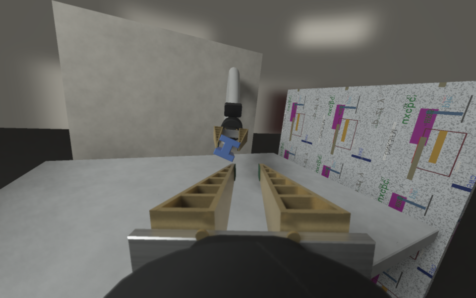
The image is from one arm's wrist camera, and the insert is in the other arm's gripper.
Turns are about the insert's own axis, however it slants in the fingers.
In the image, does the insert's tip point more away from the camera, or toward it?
toward
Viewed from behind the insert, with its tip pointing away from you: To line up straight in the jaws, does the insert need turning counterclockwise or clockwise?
clockwise
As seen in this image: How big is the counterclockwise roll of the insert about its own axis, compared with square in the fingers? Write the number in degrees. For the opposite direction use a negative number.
-19
